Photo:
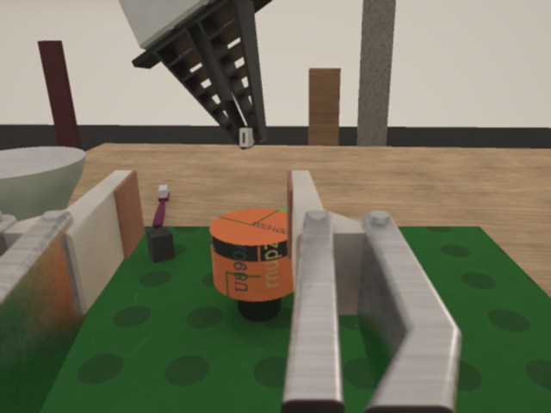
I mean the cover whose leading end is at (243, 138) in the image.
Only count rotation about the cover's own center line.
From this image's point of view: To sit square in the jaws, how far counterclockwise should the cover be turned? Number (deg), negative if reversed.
28

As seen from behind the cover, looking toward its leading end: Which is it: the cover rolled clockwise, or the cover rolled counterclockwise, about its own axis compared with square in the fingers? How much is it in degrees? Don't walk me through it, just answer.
Counterclockwise, 28°

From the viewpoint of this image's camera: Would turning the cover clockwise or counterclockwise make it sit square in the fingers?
Counterclockwise

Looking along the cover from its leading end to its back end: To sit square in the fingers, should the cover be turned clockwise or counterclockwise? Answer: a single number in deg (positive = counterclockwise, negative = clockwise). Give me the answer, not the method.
28
